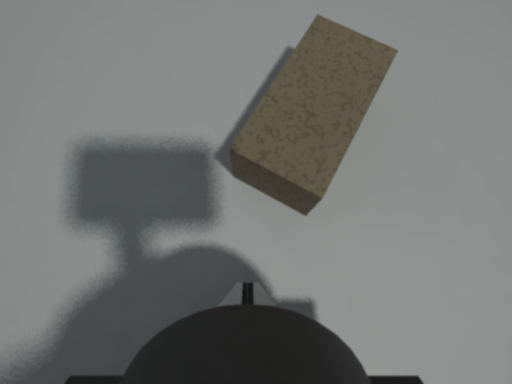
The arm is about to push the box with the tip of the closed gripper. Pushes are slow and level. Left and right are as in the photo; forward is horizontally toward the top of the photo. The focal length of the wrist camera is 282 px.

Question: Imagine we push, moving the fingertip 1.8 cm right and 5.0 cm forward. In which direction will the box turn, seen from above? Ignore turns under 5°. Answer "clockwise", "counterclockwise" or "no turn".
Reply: no turn

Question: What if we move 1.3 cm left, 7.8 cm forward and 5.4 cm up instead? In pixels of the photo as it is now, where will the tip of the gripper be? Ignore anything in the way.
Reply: [206, 44]
